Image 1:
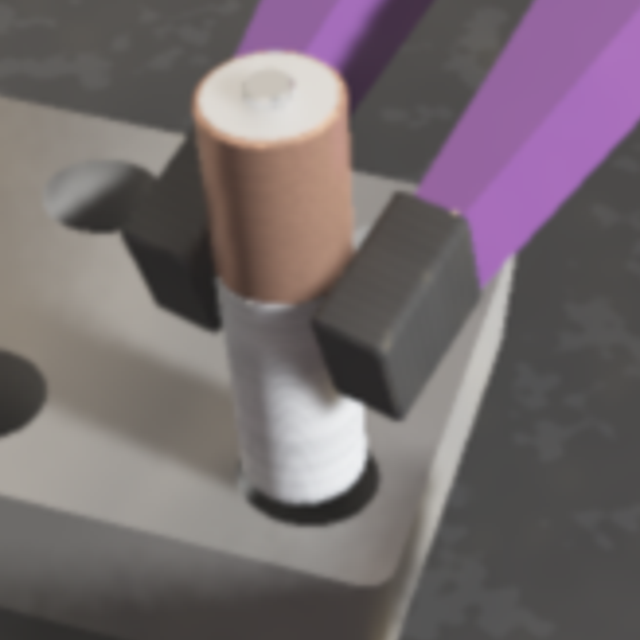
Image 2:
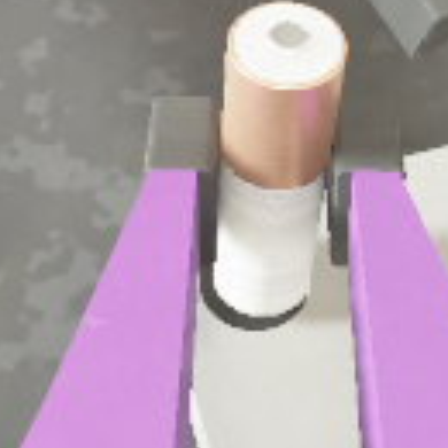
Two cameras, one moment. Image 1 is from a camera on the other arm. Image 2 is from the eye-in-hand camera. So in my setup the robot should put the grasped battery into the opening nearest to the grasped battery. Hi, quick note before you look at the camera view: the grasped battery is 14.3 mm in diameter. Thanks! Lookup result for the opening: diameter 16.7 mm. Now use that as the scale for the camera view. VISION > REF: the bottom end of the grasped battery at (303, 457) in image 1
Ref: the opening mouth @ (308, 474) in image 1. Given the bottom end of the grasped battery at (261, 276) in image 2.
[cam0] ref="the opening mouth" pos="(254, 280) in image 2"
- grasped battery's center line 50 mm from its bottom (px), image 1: (268, 95)
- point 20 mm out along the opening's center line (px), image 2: (255, 211)
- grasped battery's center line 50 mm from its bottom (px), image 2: (287, 42)
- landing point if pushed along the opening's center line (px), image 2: (261, 282)
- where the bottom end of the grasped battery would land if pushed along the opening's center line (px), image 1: (302, 469)
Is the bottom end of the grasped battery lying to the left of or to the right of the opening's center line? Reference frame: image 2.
right
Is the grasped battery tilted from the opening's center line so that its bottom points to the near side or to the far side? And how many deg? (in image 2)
near side, 6 degrees
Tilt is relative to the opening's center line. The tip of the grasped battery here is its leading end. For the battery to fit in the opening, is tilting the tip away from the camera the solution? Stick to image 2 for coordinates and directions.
Yes
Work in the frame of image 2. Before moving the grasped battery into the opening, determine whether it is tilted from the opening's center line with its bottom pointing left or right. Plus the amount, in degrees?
left, 3 degrees
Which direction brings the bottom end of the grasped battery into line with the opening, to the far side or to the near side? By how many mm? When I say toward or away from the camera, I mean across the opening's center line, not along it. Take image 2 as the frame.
far side, 0.3 mm
